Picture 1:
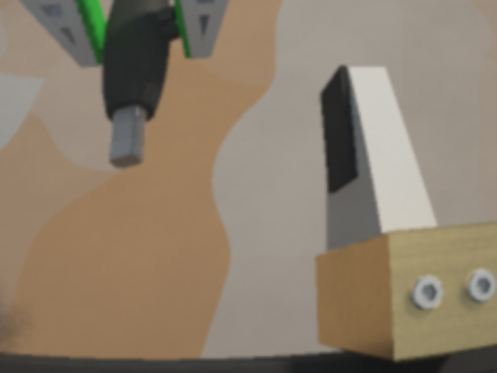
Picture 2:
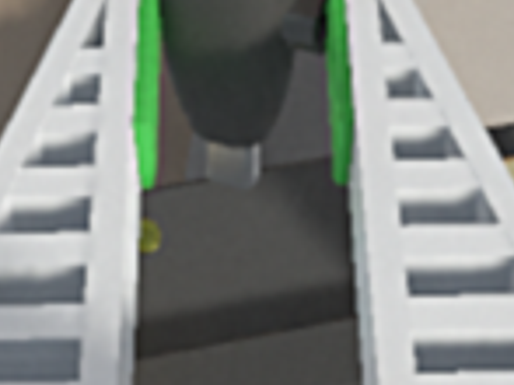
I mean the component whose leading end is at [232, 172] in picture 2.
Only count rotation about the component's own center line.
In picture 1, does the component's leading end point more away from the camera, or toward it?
Toward
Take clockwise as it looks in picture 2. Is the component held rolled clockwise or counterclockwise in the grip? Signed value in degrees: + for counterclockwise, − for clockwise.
-19.3
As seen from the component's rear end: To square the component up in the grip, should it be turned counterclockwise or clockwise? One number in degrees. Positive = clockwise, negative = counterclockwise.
-19.3
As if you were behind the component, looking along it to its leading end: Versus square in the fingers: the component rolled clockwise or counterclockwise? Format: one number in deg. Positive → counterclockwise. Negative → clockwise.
-19.3
